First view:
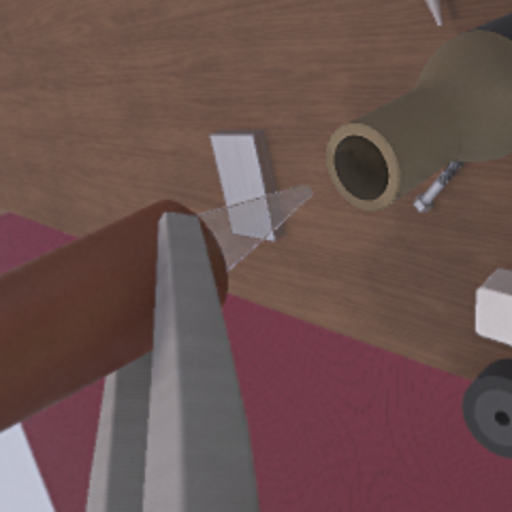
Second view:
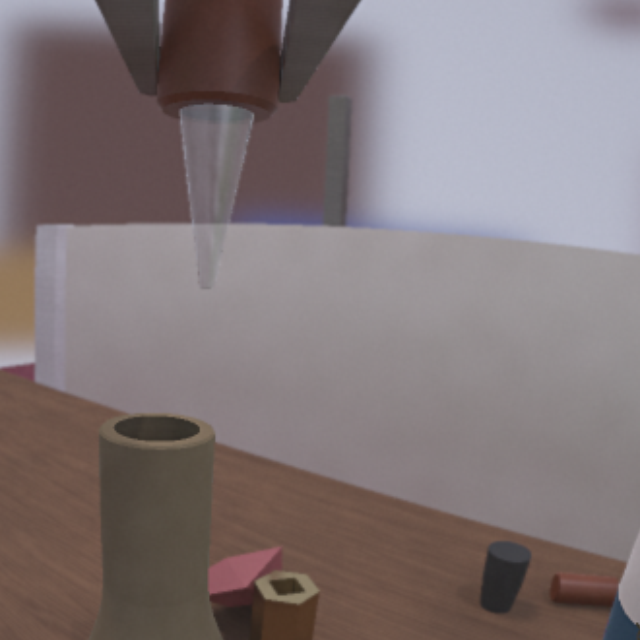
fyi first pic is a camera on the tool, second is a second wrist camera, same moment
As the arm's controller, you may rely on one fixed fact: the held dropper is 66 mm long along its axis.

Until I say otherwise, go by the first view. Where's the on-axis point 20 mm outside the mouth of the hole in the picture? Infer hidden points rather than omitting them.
(295, 205)

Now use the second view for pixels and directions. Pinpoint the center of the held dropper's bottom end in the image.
(207, 287)

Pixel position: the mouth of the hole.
(157, 427)

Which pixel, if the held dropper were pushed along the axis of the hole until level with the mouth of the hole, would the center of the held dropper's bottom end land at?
(200, 430)

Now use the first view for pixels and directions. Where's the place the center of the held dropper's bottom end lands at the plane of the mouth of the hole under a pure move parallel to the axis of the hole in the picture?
(379, 149)

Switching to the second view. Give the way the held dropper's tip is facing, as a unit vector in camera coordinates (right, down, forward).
[-0.05, 0.97, 0.22]

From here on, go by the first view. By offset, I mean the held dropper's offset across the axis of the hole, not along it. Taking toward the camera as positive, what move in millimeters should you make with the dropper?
-7 mm

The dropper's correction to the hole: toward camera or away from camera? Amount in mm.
Away from camera, 7 mm.

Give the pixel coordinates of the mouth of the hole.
(360, 168)

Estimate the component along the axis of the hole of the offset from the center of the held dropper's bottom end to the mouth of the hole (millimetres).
22

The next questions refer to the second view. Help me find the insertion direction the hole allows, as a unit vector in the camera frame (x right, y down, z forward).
[-0.05, 0.97, 0.22]

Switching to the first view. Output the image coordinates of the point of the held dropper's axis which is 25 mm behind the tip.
(196, 252)

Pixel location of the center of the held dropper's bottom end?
(307, 190)

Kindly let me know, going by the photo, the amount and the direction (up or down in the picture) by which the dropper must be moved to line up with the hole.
Down, 1 mm

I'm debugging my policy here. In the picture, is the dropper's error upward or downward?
Upward

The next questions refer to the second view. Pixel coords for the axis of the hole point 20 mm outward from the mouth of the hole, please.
(160, 298)

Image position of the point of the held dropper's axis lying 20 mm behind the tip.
(214, 153)
